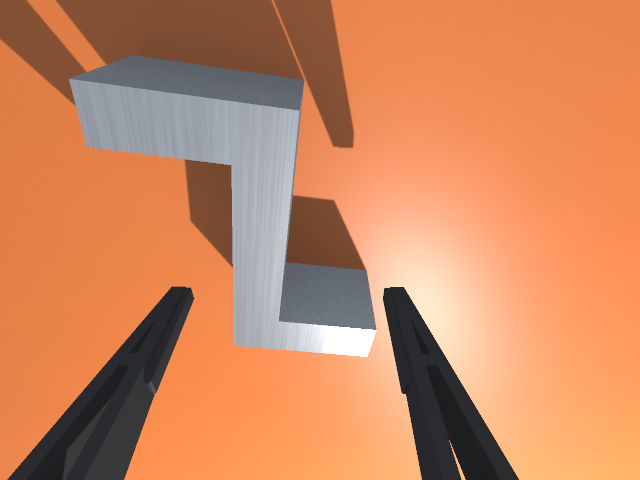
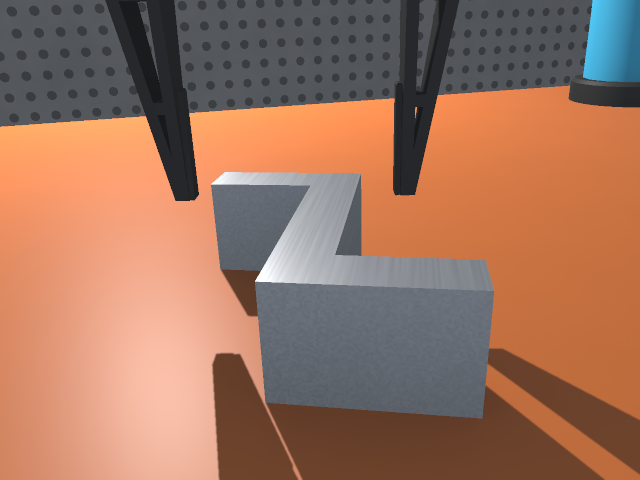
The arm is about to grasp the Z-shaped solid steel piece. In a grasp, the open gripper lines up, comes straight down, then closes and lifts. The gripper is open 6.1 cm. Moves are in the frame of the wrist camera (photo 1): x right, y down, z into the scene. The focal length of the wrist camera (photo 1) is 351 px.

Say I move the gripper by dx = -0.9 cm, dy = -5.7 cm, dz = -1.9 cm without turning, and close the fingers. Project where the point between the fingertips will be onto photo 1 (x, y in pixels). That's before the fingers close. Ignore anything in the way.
(249, 90)

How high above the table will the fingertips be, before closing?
1.6 cm

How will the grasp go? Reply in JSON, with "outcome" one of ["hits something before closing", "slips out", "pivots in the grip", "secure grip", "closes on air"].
{"outcome": "hits something before closing"}

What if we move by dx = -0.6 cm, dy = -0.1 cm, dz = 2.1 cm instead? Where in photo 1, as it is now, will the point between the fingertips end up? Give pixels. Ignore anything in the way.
(278, 280)

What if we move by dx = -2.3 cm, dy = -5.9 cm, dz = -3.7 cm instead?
(164, 46)
